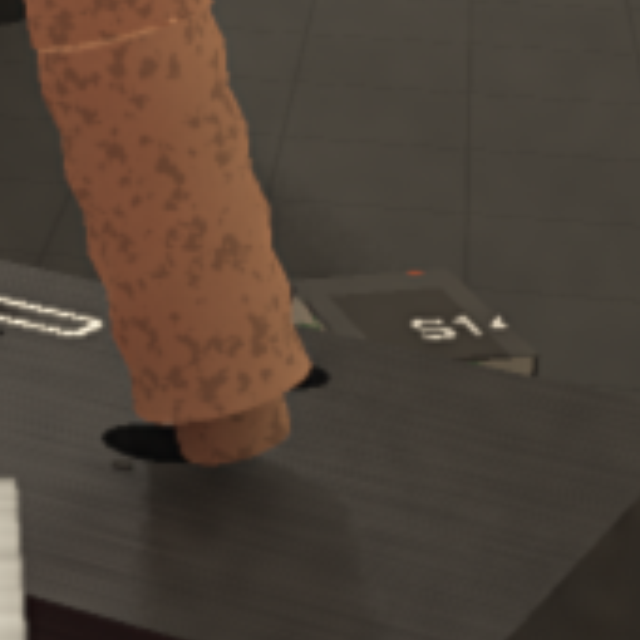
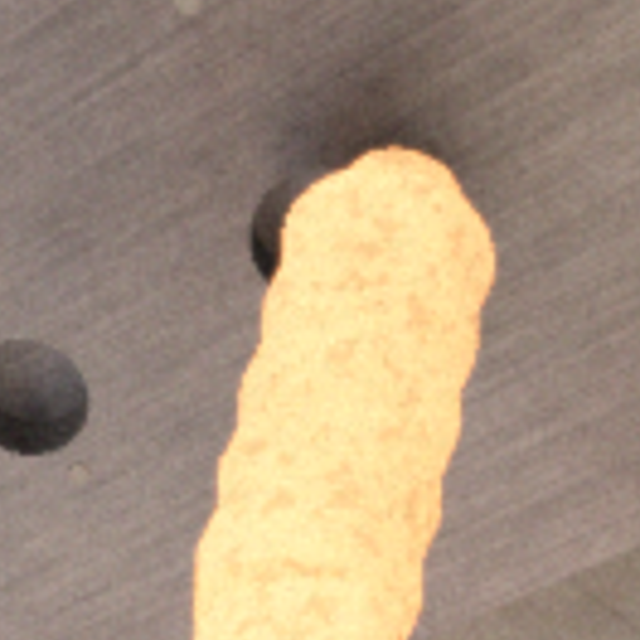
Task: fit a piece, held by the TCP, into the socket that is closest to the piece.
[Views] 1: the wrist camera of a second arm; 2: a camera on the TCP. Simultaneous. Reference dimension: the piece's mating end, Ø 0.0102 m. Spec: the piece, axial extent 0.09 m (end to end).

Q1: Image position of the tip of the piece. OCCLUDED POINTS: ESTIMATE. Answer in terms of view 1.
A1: [237, 441]

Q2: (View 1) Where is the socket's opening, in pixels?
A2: [160, 443]

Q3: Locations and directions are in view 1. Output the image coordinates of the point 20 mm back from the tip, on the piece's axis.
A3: [180, 236]

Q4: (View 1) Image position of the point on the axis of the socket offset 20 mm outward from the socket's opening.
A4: [183, 234]

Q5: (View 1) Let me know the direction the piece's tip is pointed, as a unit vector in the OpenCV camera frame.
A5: [0.29, 0.92, 0.28]

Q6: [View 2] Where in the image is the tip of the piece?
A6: [400, 202]

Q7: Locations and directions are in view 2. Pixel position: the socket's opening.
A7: [317, 238]

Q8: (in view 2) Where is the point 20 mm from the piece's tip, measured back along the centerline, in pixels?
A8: [351, 405]

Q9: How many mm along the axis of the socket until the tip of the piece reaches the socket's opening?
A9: 2 mm

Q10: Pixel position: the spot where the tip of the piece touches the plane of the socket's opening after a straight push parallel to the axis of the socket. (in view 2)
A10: [400, 190]

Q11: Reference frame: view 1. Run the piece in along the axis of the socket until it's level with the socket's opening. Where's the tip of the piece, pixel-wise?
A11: [235, 460]

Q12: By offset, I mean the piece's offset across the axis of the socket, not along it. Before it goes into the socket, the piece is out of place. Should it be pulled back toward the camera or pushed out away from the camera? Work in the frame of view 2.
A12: Pushed out

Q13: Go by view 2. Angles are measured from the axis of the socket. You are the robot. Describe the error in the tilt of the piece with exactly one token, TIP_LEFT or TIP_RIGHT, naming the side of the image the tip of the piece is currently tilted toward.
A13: TIP_RIGHT

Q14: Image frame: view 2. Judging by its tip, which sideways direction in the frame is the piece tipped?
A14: Right

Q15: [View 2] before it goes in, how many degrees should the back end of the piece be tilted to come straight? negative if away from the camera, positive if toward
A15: +17°

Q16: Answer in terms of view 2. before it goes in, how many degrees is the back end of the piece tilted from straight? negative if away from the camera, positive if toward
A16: -17°
